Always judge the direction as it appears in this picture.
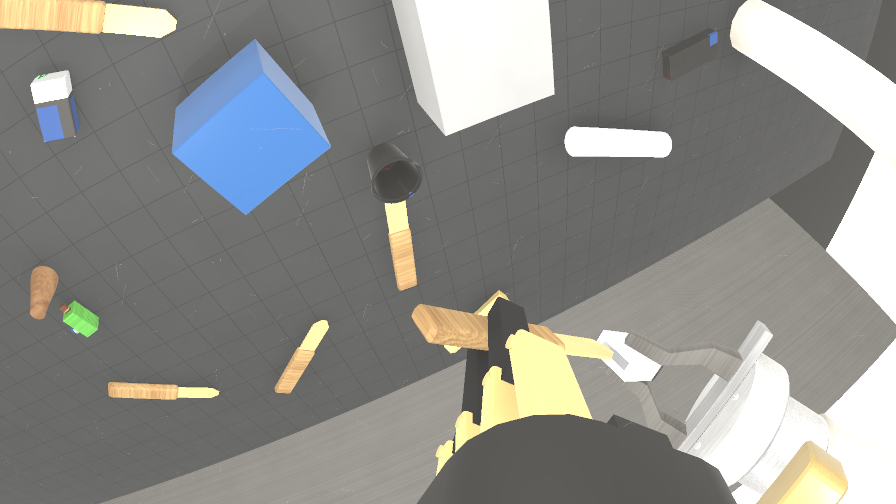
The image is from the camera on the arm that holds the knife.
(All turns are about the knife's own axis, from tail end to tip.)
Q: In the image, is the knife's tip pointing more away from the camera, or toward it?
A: away
